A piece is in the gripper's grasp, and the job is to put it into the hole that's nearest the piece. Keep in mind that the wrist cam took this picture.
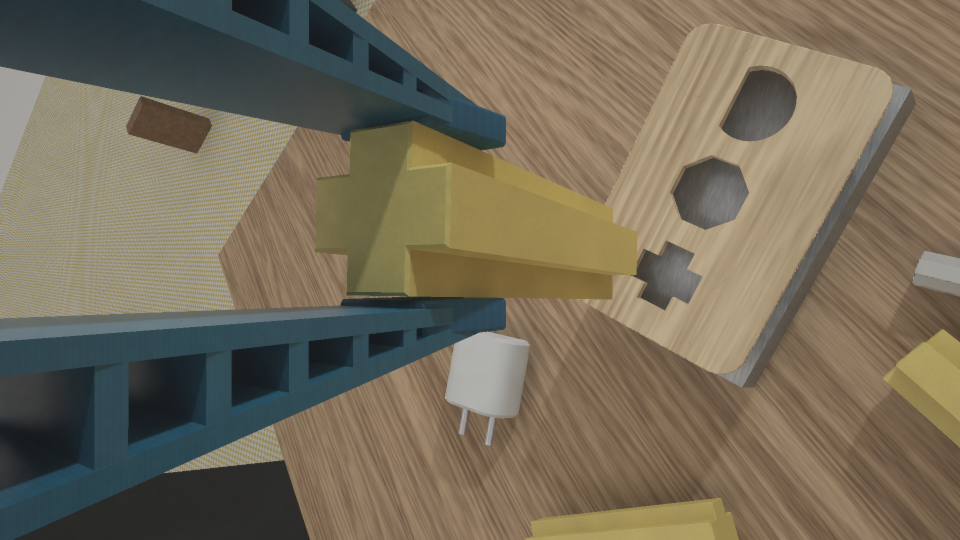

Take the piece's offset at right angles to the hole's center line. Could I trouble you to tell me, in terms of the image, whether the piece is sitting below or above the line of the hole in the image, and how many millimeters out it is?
Above, 3.2 mm

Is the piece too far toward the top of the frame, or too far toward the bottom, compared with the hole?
Too far toward the top

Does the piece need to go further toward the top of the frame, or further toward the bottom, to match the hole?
Further toward the bottom

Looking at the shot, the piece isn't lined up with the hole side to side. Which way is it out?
Left

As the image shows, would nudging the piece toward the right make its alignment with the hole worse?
No

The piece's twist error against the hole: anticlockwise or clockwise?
The twist error is anticlockwise.

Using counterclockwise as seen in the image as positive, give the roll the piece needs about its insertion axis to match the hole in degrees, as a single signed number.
-27

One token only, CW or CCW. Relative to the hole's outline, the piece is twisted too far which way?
CCW
